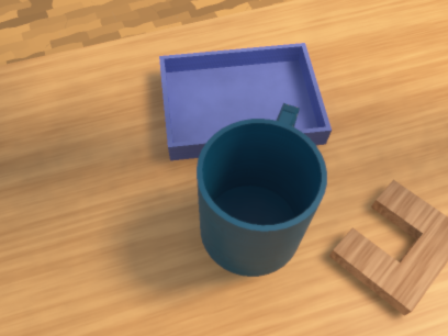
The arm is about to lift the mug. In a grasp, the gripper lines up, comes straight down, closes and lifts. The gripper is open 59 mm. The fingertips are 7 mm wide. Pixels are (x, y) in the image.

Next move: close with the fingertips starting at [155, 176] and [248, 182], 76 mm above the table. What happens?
It's held firmly, and lifts cleanly.
